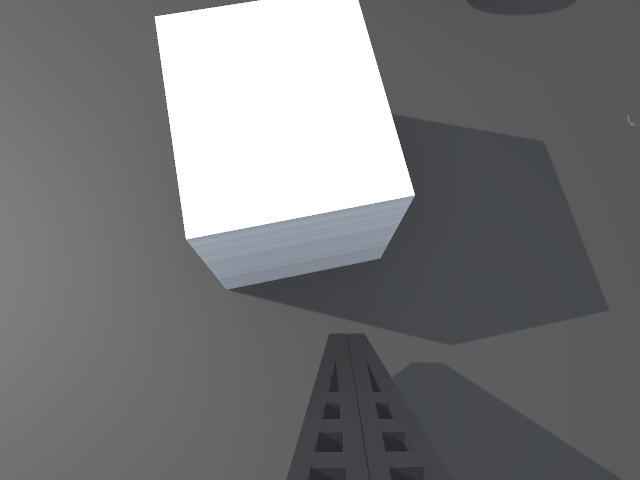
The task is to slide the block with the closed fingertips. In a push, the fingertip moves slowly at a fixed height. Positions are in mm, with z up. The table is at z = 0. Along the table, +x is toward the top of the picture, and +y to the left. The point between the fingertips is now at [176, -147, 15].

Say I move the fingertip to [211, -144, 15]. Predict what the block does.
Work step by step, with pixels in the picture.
The push goes from [346, 354] to [332, 225].
In the picture, it goes mostly up.
The center of mass is at [283, 154]. Projected to the push's height, it's at [285, 171].
The push's line passes right of the center of mass.
Pushing up, right of the center of mass, turns it counterclockwise.
Answer: It slides, and turns counterclockwise by about 5° (seen from above).
